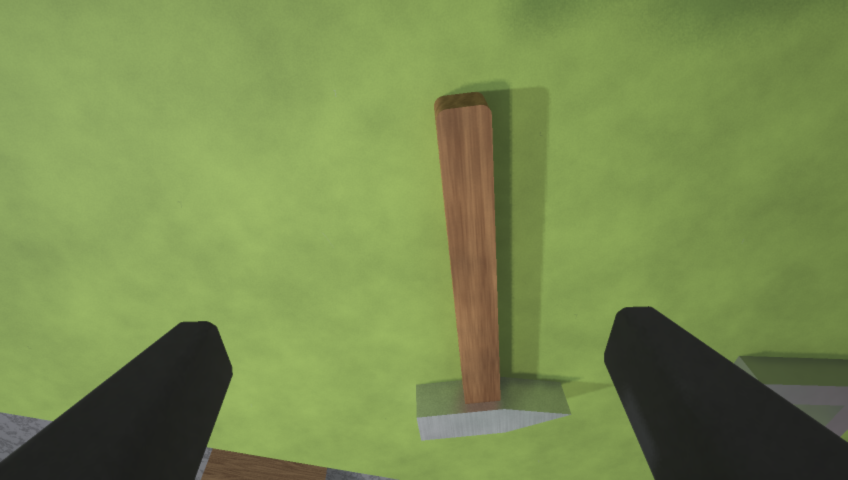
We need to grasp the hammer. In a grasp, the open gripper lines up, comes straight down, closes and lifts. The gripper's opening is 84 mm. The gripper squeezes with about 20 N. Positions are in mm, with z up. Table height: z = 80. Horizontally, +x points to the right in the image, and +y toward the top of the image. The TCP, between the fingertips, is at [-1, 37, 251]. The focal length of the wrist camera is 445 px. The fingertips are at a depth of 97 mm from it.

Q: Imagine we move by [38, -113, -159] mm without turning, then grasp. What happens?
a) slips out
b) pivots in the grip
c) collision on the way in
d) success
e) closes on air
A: b

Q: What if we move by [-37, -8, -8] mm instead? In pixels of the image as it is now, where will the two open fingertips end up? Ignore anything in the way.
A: [86, 348] and [437, 336]

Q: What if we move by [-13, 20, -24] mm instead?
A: [182, 214] and [535, 203]

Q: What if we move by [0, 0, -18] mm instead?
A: [250, 292] and [582, 281]
